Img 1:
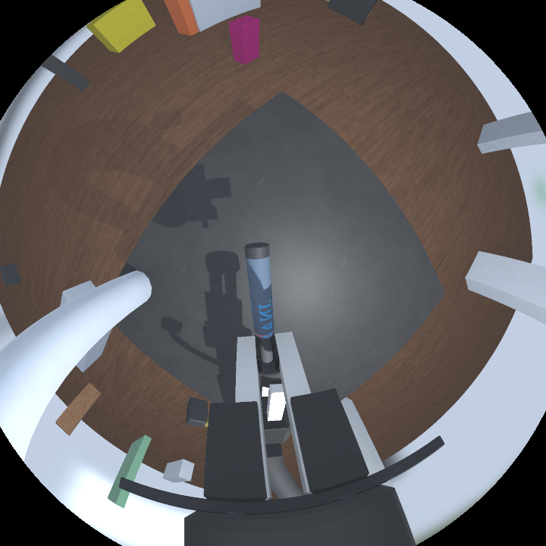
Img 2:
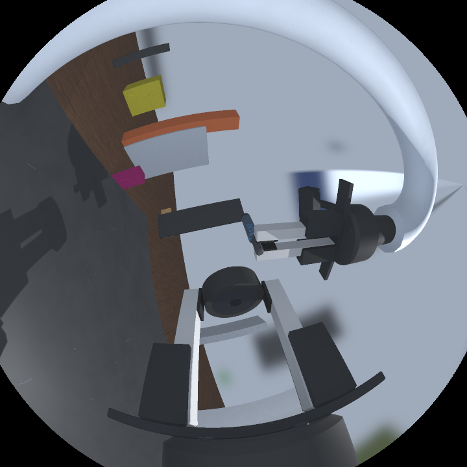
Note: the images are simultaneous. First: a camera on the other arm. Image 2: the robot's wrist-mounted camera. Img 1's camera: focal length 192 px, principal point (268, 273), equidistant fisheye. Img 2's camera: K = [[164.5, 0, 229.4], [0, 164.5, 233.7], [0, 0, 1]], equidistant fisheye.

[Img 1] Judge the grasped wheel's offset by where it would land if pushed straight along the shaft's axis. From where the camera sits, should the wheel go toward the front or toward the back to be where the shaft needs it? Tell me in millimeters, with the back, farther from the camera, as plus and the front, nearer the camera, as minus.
-33 mm

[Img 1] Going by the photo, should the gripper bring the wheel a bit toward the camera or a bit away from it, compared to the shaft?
A bit toward the camera, 33 mm.

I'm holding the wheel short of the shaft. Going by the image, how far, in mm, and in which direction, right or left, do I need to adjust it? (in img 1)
4 mm, left

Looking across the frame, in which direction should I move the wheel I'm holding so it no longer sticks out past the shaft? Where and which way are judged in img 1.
To the left.

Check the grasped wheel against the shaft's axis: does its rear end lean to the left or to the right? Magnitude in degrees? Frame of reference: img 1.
5° right

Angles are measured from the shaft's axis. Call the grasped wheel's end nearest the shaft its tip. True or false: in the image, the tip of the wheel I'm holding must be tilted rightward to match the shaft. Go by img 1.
True

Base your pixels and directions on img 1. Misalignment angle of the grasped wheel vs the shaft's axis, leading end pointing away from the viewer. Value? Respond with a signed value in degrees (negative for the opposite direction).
8

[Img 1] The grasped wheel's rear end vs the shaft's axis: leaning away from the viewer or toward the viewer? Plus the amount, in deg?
8° toward

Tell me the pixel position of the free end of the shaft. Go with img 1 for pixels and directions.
(267, 360)

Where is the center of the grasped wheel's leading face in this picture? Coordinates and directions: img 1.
(272, 358)

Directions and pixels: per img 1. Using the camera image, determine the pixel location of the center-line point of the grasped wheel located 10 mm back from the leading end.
(273, 366)

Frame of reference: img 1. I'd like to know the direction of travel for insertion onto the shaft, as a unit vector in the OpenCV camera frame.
[-0.06, -0.94, -0.34]

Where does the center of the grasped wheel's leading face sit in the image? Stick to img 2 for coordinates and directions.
(230, 285)

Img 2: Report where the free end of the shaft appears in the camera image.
(260, 253)

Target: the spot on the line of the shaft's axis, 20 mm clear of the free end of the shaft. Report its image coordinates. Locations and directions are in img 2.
(265, 266)

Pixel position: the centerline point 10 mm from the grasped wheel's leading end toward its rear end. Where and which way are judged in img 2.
(233, 295)

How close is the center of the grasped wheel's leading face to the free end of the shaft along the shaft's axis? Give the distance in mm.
32 mm

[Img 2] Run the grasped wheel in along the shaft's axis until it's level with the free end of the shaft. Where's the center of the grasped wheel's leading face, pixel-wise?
(227, 261)

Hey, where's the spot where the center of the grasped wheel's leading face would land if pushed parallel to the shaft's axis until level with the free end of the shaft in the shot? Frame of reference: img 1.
(270, 333)

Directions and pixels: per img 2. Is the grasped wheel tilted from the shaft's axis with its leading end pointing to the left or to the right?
Left

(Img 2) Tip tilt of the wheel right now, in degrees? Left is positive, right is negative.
+7°
